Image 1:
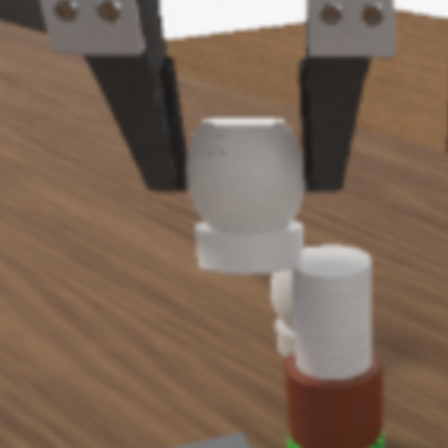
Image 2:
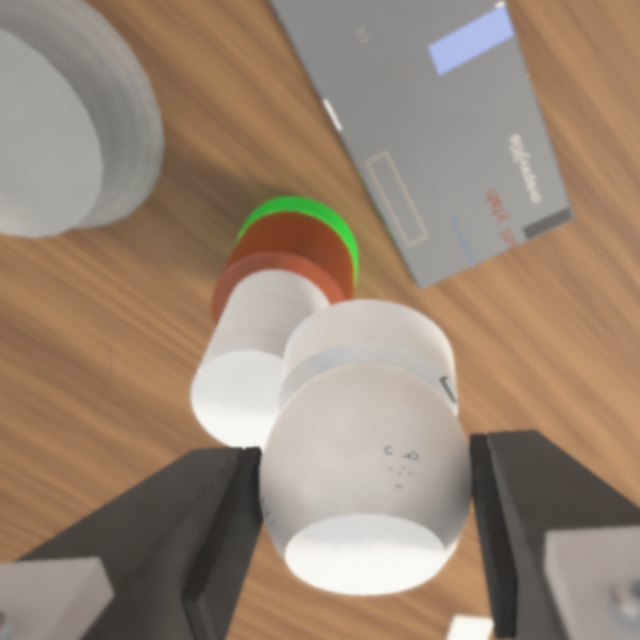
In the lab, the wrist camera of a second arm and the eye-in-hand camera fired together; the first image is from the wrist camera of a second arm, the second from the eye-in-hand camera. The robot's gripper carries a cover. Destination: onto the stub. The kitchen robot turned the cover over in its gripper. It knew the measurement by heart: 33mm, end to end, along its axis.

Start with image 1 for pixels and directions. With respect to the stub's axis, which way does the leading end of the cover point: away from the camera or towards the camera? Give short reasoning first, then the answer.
If it were straight, the cover would be seen about 68° from end-on
It's seen about 79° from end-on
Its rear end leans 79 - 68 = 11° away from the camera, so its leading end points towards the camera
Answer: Towards
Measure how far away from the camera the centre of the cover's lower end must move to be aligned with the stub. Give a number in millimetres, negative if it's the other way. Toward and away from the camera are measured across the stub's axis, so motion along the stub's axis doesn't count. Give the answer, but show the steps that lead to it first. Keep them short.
Image 1: leading end at [251, 263], stub at [330, 260]
Image 2: leading end at [369, 366], stub at [256, 404]
Let g be the gap along the axis, d the offset away from image 1's camera, and s the offset to the right in image 1
s ≈ -19.5 mm
In image 1 it looks -0.5 mm out along the axis: 0.93 g + 0.38 d + 0.02 s = -0.5
In image 2 it looks 14.2 mm across the axis (right is positive): 0.47 d - 0.88 s = 14.2
Solving: g = 2.5 mm, d = -6.3 mm
Answer: 6.3
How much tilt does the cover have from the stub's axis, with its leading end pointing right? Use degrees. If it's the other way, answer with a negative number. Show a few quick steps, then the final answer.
Leading end at [251, 263]
30 mm back along its center line: [243, 133]
If it were straight, that would be at [241, 137]
The difference has a component of 1.6 px right
At about 4.47 px/mm, that's 1.6 / 4.47 = 0.4 mm
Its rear end leans asin(0.4 / 30) = 1° that way, so its leading end points left
Answer: -1
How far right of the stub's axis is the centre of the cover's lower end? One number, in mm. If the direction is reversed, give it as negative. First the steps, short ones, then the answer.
Leading end at [251, 263], stub at [330, 260]
Gap along the axis ≈ 2.5 mm
Pushed straight on, it lands at [252, 273]
Its miss has a component of 79.1 px left
Scale that way ≈ 4.06 px/mm
Offset = 79.1 / 4.06 = 19.5 mm
Answer: -19.5
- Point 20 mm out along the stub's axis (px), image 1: [328, 182]
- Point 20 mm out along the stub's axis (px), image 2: [231, 490]
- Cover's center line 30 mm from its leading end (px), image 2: [366, 538]
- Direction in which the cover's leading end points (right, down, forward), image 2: [-0.05, -0.77, 0.63]
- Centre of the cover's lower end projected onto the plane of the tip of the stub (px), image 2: [370, 357]
